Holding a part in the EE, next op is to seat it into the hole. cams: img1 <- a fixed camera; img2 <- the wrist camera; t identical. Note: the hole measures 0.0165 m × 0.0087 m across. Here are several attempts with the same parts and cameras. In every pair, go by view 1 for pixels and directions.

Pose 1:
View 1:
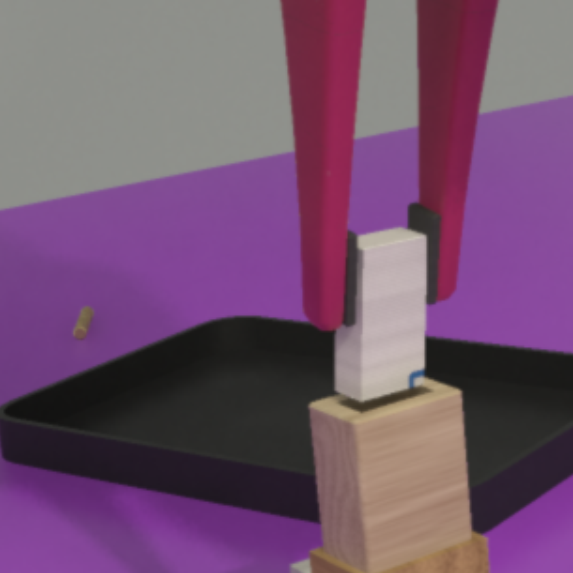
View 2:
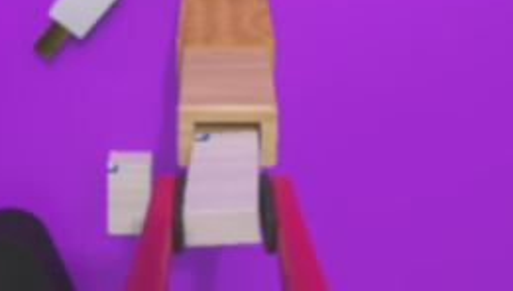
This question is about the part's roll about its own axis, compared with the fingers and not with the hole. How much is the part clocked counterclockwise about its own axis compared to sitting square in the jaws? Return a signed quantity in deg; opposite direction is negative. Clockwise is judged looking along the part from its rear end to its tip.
6
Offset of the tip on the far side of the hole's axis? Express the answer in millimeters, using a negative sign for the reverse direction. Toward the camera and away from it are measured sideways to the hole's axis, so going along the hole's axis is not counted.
1
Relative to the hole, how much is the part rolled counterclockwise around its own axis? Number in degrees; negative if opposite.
6
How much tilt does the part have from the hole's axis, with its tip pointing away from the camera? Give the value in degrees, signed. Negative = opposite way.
2
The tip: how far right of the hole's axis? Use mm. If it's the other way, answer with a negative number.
-1
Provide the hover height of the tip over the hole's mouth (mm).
1 mm

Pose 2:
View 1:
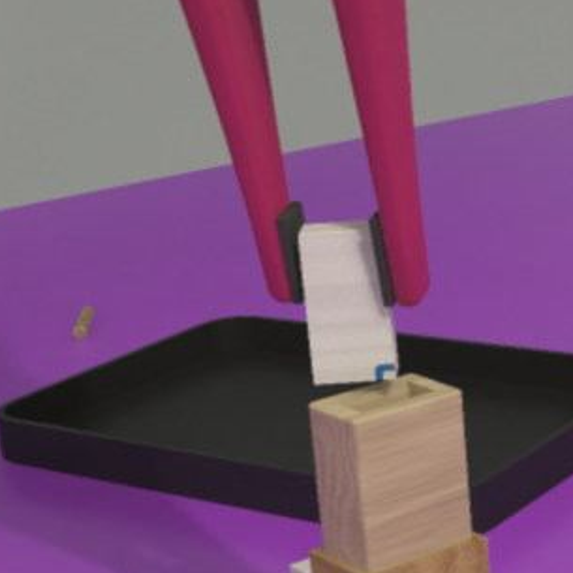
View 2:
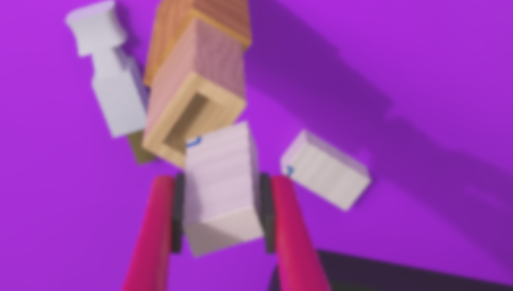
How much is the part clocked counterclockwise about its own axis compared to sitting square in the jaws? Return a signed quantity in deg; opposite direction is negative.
20
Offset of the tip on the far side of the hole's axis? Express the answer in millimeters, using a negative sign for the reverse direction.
5
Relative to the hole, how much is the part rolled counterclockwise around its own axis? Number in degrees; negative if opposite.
-38
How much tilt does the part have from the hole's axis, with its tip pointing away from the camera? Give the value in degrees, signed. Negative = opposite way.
1
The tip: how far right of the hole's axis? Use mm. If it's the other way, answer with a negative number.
-5
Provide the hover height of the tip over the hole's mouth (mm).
3 mm

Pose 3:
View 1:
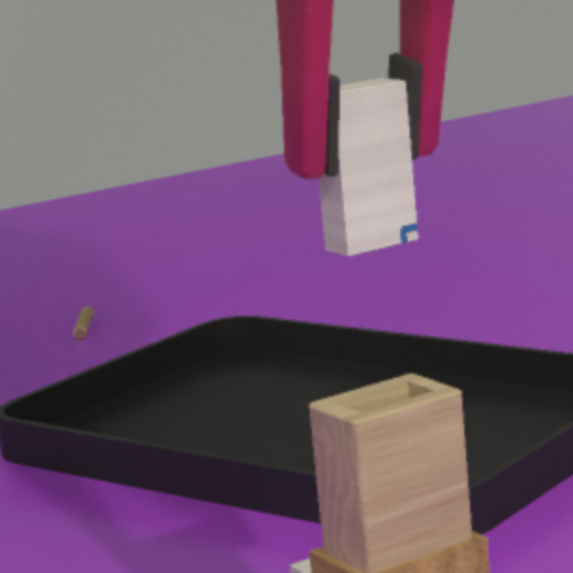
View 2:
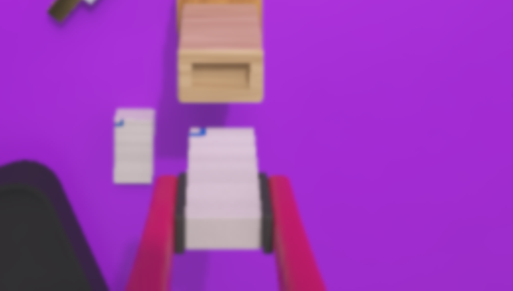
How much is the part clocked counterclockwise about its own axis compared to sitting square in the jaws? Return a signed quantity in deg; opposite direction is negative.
0
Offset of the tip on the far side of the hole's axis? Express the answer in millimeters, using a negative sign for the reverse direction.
0
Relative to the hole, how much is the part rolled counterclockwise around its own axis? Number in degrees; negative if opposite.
0
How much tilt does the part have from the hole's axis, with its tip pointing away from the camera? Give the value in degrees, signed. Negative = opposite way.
0
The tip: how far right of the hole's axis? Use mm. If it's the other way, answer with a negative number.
0
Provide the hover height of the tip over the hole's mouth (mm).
28 mm

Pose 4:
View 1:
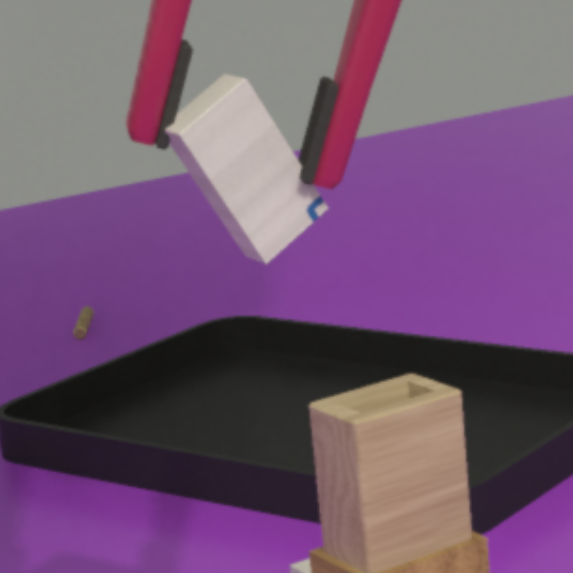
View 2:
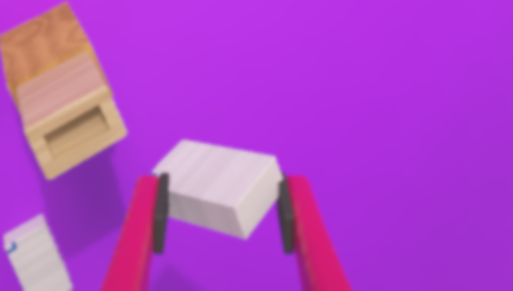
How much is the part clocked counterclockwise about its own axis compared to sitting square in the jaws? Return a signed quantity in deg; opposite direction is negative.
30
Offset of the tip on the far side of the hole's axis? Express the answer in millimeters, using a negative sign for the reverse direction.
-5
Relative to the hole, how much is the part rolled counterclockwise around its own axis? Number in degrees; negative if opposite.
-2
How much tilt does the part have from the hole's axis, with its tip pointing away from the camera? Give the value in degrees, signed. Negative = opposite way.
17
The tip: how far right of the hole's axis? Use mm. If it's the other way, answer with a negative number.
-15
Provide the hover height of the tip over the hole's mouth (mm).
33 mm

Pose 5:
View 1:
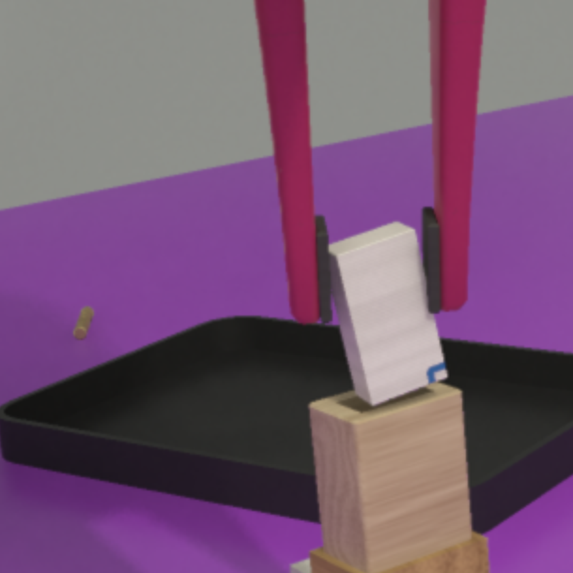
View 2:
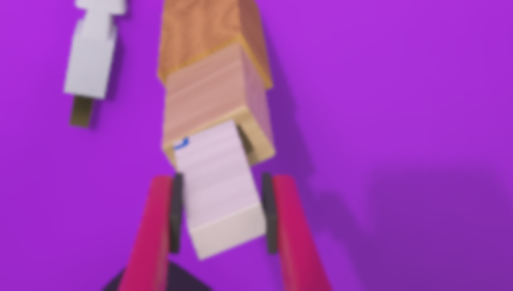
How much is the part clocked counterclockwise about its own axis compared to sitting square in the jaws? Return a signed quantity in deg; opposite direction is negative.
18
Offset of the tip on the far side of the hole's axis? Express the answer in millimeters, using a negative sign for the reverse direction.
-5
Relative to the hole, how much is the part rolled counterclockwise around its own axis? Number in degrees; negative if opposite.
-11
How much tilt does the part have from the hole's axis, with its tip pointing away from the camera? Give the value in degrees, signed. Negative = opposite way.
4
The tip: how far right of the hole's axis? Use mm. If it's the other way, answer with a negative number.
3
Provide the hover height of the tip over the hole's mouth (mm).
3 mm

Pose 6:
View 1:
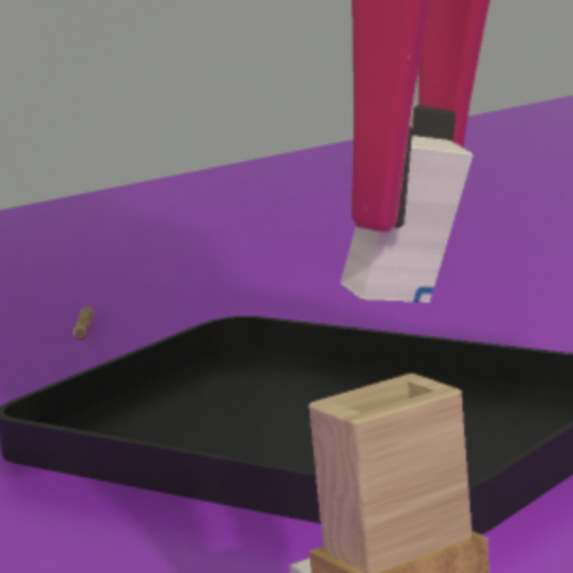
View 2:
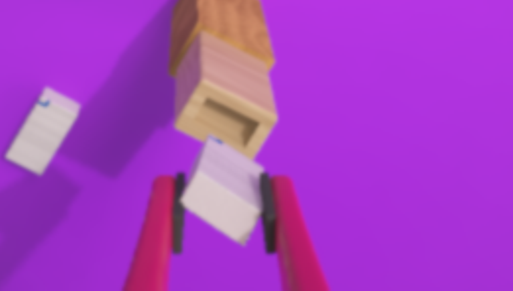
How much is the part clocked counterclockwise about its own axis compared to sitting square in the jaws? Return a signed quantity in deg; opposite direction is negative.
-30
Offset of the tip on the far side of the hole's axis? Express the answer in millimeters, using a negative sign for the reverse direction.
-1
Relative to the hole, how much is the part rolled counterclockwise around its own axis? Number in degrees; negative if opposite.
-1
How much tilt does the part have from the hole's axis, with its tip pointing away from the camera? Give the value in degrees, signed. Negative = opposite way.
3
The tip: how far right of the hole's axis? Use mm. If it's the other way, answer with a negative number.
2
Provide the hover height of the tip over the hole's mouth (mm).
20 mm
